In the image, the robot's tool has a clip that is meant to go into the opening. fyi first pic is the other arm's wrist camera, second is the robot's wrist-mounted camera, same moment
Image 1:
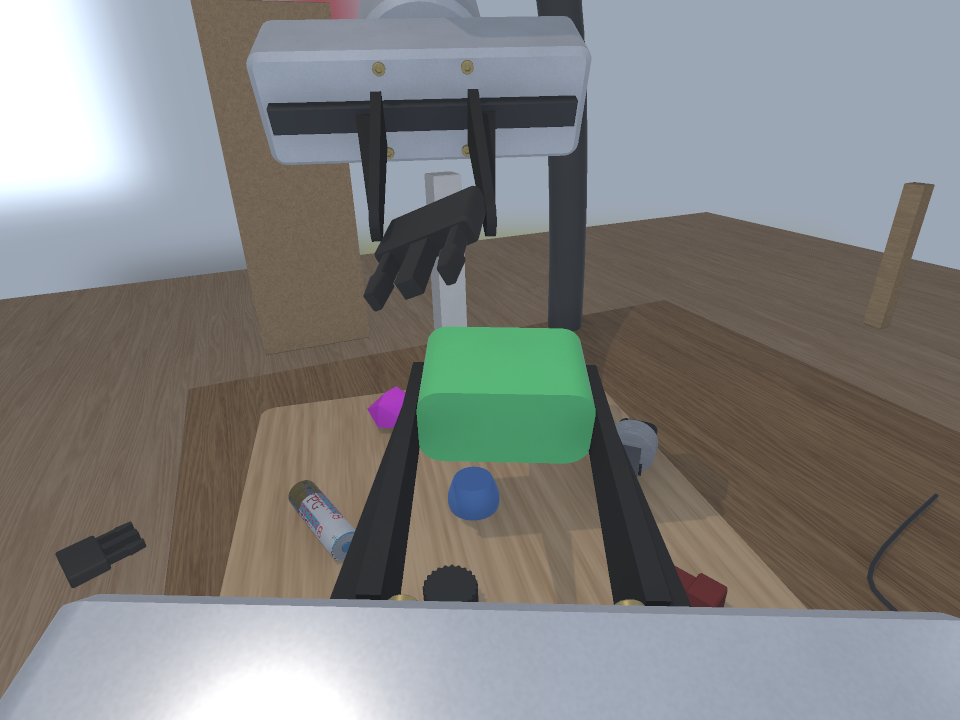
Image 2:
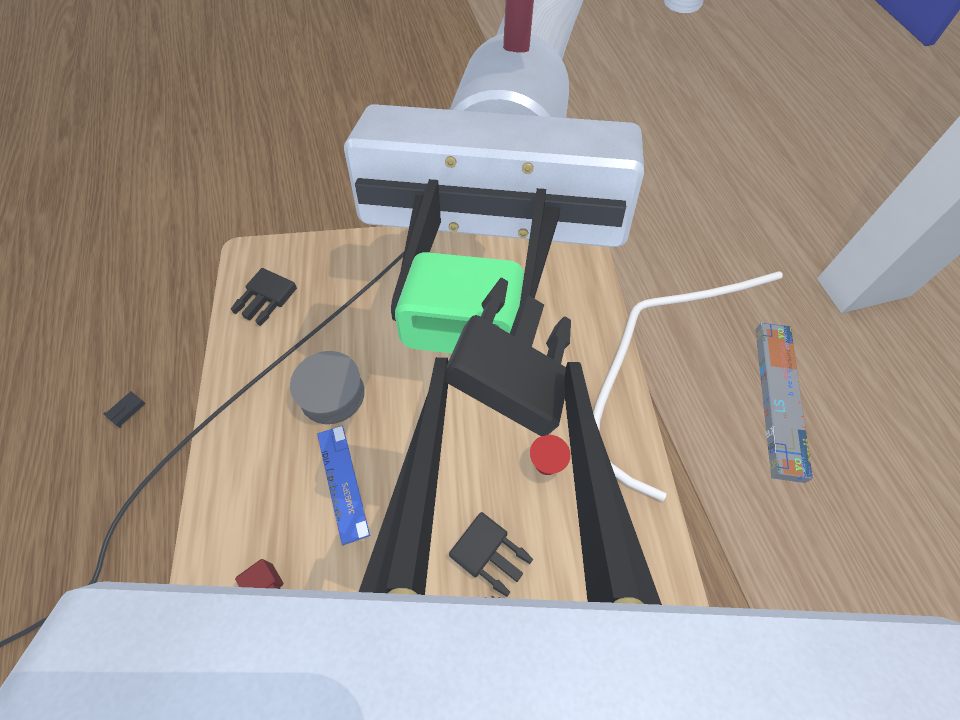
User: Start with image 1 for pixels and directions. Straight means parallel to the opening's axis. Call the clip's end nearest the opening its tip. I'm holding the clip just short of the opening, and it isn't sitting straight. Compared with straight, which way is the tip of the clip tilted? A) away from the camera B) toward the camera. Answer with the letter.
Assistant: A
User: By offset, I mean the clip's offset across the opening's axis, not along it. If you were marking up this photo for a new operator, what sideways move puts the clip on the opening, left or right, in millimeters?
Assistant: Right, 27.7 mm
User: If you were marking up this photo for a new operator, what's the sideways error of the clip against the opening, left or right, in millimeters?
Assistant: Left, 27.7 mm
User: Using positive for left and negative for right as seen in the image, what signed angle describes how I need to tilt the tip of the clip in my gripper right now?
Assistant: -6°
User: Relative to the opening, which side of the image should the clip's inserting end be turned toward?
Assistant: Right
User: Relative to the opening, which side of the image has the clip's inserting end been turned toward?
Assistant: Left
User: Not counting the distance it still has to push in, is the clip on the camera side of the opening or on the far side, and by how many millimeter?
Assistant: On the camera side, 14.2 mm.
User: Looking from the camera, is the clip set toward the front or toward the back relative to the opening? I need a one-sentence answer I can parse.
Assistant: It is set toward the front.
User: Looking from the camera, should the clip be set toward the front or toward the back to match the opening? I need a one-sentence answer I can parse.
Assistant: It should be set toward the back.
